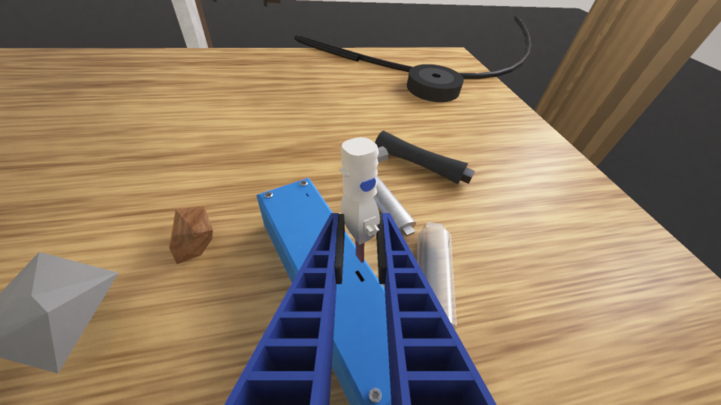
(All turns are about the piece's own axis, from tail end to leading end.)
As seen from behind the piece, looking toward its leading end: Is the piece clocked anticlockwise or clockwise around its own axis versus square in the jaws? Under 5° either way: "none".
Anticlockwise
